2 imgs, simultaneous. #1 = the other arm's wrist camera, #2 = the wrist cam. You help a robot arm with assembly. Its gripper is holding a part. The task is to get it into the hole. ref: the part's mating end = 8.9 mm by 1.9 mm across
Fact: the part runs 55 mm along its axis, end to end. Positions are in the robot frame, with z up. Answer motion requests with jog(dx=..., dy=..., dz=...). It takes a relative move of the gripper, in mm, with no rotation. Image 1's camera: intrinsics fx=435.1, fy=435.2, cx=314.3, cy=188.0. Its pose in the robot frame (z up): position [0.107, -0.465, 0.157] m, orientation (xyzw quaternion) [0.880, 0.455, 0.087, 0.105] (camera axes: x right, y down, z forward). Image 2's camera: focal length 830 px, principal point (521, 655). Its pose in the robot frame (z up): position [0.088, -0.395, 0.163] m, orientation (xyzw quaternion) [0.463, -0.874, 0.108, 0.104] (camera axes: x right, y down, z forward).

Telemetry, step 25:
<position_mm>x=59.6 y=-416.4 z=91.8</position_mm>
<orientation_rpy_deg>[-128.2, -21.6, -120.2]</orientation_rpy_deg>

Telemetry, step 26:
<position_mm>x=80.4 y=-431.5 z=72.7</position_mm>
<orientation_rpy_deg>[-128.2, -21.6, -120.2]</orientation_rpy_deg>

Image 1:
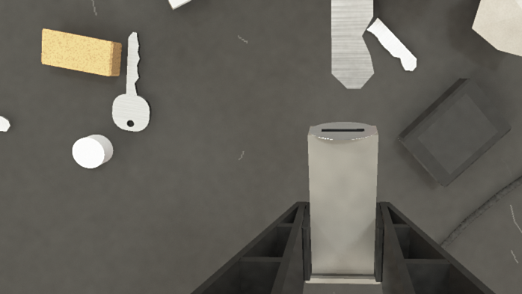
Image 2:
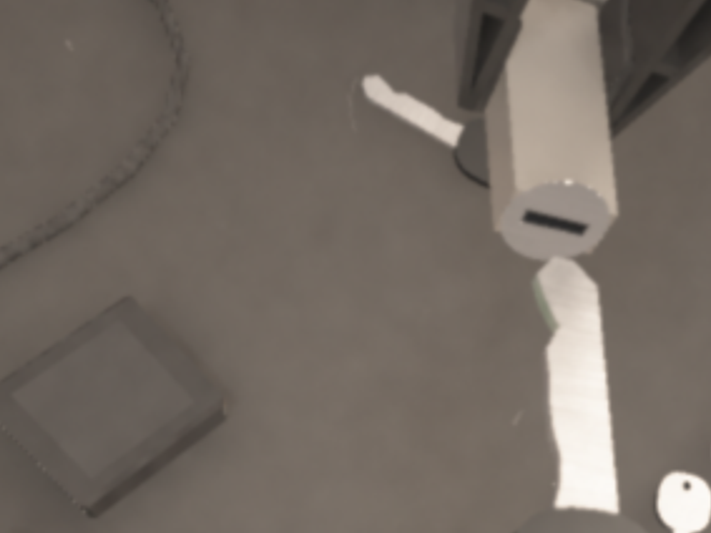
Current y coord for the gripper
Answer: -431.5 mm

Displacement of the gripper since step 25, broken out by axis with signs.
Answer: x=20.8 y=-15.1 z=-19.1

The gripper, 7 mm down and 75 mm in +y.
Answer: jog(dx=0.0, dy=75.0, dz=-7.0)

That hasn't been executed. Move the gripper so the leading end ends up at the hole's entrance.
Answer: jog(dx=7.0, dy=-6.5, dz=-6.0)
